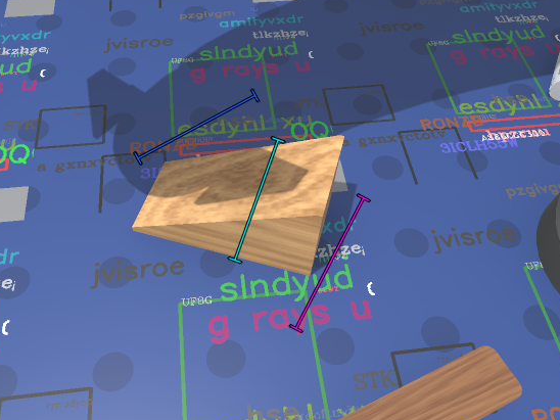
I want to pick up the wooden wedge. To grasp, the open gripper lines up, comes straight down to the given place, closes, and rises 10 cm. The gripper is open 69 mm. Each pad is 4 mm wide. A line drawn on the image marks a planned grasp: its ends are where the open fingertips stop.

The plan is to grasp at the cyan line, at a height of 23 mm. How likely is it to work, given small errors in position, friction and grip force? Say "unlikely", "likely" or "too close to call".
likely
